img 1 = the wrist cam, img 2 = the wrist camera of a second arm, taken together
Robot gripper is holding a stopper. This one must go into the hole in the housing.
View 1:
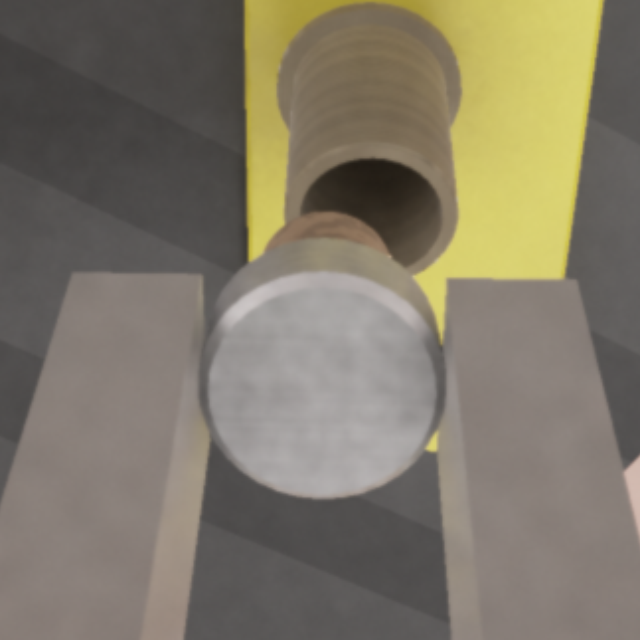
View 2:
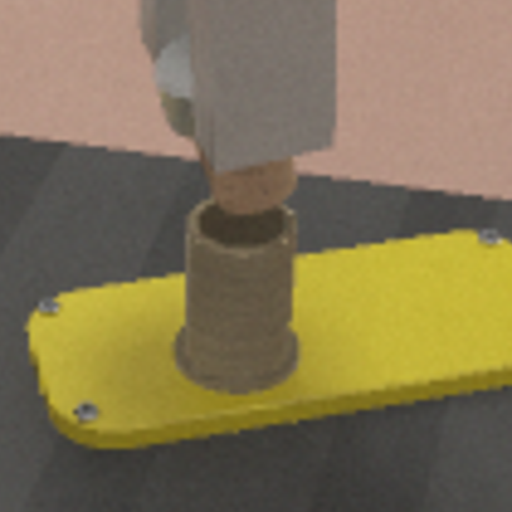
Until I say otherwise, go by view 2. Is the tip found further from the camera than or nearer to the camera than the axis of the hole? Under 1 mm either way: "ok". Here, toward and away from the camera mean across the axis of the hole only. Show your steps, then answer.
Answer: View 2: tip at [255, 187], hole at [242, 221]
View 1: tip at [325, 275], hole at [371, 218]
Let g be the gap along the axis, d the offset away from view 2's camera, and s the offset to the right in view 2
s ≈ 2.0 mm
In view 2 it looks 5.7 mm out along the axis: 0.84 g + 0.55 d = 5.7
In view 1 it looks -4.9 mm across the axis (right is positive): 0.93 d - 0.35 s = -4.9
Solving: g = 9.7 mm, d = -4.5 mm
Answer: Nearer

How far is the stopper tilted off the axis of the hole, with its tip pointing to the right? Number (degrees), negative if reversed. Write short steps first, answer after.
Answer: Tip at [255, 187]
10 mm back along its center line: [241, 139]
If it were straight, that would be at [258, 135]
The difference has a component of 15.9 px to the left
At about 6.12 px/mm, that's 15.9 / 6.12 = 2.6 mm
Its back end leans asin(2.6 / 10) = 15° that way, so its tip points to the right
Answer: +15

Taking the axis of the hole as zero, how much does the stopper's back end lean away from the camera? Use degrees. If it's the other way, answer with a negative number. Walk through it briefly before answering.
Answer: If it were straight, the stopper would be seen about 58° from end-on
It's seen about 54° from end-on
Its back end leans 58 - 54 = 4° nearer to the camera, so its tip points further from the camera
Answer: -4
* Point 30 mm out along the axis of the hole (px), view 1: [374, 407]
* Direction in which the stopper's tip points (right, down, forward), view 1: [0.01, -0.31, 0.95]
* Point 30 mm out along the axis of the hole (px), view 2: [248, 65]
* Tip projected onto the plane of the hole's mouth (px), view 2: [253, 236]
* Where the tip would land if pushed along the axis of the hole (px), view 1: [326, 221]
